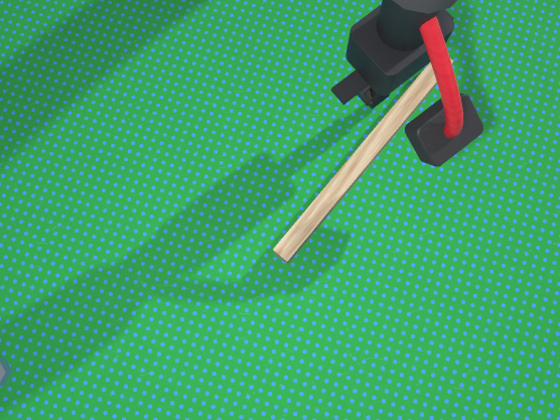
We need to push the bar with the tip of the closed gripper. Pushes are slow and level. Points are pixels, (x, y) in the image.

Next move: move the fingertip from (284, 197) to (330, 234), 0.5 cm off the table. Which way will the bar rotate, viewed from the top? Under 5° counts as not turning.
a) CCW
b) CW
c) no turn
a
